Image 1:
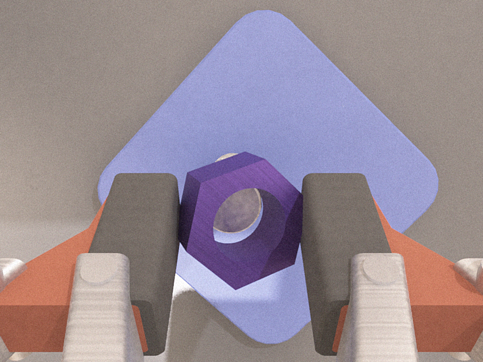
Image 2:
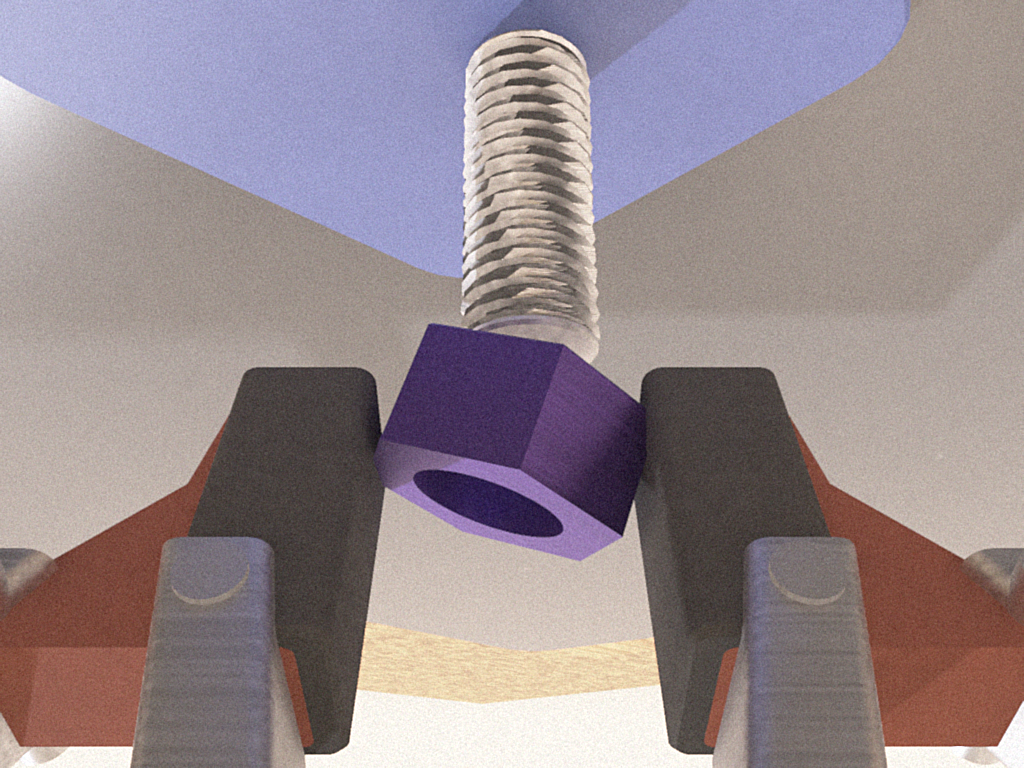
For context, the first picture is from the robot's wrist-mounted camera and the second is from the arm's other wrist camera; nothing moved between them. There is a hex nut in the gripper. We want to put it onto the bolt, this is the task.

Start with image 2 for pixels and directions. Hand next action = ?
Swing the hex nut's back end 19 deg to the right, pivoting on its leading end. Then slide it straight on.
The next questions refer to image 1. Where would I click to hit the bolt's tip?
(230, 205)
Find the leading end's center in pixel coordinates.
(231, 210)
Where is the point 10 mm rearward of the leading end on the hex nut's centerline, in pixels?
(249, 225)
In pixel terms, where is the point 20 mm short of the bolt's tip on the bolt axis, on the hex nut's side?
(228, 238)
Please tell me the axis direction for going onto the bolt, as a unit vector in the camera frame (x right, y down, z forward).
[0.00, -0.19, 0.98]
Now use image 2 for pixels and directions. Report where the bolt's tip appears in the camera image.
(529, 354)
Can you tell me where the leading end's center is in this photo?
(528, 391)
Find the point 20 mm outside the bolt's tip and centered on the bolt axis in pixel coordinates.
(532, 593)
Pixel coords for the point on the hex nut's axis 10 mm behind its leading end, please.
(488, 502)
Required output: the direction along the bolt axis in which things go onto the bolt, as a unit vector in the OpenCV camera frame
[0.00, -0.91, 0.41]
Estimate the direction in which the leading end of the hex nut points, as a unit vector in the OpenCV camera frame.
[0.32, -0.86, 0.39]
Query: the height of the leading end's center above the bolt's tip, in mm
3
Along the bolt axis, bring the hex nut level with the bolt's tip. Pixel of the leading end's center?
(528, 353)
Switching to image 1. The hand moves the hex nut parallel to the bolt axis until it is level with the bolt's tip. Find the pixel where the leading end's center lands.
(231, 205)
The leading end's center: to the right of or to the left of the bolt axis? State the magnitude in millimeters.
0 mm
